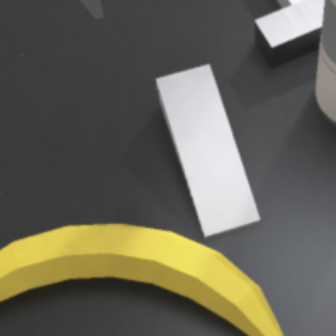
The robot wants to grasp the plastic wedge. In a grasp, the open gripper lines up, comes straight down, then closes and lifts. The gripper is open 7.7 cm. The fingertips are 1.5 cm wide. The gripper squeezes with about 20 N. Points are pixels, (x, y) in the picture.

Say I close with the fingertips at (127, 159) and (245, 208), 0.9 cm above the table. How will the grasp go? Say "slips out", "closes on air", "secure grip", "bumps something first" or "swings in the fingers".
slips out
